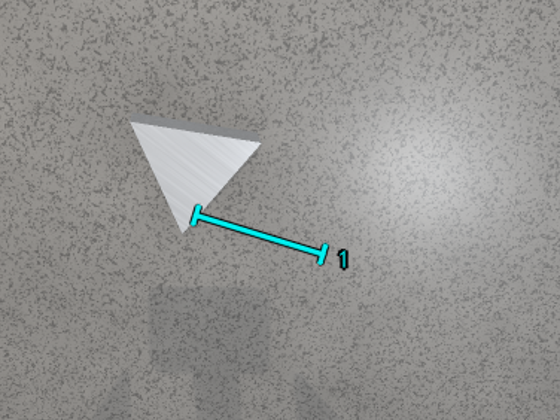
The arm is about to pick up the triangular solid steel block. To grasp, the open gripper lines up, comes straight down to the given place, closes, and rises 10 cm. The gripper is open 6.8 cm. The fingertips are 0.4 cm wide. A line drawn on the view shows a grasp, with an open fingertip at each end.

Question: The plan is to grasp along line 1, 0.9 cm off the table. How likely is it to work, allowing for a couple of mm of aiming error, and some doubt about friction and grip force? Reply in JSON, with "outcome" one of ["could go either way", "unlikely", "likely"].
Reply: {"outcome": "unlikely"}
